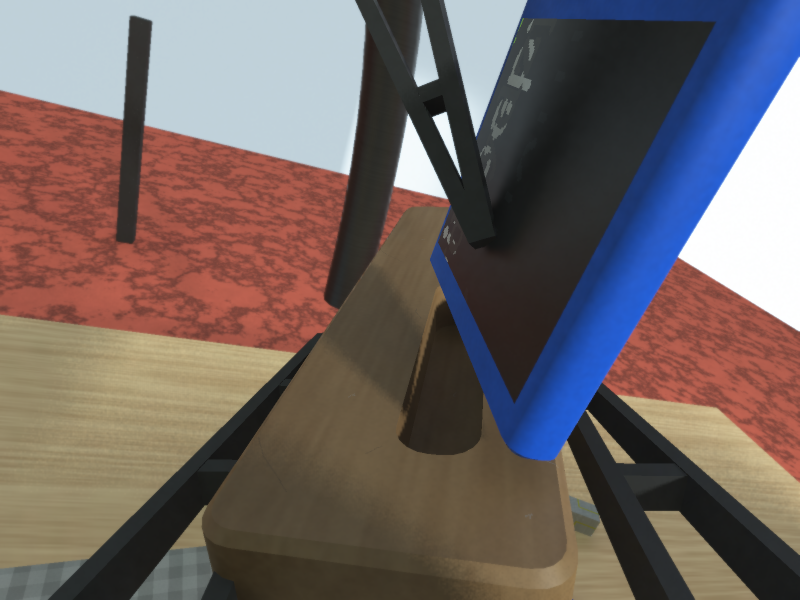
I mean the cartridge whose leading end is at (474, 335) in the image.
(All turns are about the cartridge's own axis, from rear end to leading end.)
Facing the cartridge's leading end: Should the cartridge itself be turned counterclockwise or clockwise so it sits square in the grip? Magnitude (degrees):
Counterclockwise, 20°
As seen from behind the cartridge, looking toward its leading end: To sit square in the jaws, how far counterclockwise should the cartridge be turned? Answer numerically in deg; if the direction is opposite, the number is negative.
-20
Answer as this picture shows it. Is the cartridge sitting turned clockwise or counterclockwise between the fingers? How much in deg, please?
Counterclockwise, 20°
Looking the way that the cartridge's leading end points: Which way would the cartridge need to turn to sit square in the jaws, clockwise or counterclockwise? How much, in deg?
Clockwise, 20°
